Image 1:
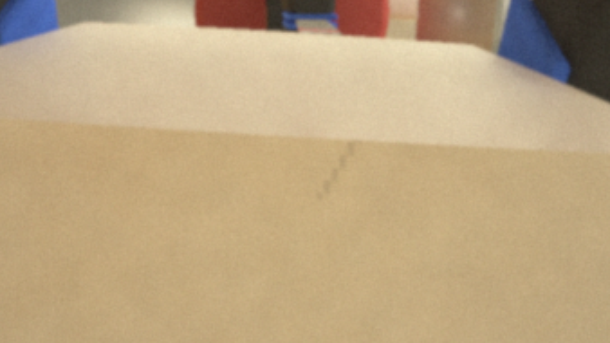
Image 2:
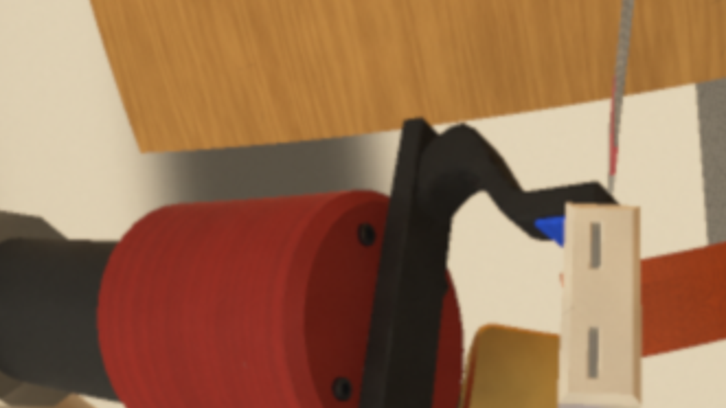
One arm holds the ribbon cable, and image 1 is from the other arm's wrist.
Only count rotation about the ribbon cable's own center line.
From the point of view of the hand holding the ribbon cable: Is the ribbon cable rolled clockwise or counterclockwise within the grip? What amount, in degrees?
counterclockwise, 4°
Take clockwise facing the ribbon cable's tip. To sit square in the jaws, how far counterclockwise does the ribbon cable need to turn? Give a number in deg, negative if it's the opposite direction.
4
